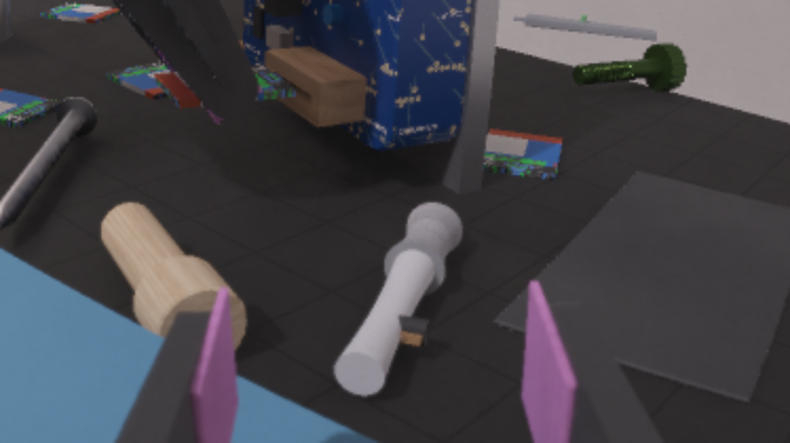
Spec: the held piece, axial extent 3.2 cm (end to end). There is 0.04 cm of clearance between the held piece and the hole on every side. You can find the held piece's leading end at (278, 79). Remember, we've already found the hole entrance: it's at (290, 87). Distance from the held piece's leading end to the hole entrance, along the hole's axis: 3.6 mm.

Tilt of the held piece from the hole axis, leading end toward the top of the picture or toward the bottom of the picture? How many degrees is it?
down, 1°

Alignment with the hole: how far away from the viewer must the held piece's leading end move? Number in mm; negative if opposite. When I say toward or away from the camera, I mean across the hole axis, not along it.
+0.6

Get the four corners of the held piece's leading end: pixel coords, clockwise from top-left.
(262, 64), (296, 88), (296, 96), (262, 71)

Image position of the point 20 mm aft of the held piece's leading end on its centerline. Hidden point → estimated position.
(209, 86)

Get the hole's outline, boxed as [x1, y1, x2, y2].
[271, 69, 311, 105]

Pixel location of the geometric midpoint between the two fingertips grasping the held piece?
(223, 92)

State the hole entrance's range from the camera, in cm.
25.7 cm

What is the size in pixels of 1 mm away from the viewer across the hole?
1.5

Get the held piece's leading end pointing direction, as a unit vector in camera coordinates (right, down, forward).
[0.90, -0.09, 0.43]

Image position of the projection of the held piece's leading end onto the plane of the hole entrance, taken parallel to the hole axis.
(290, 78)

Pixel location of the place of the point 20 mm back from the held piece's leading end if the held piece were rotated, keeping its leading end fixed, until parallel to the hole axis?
(210, 87)
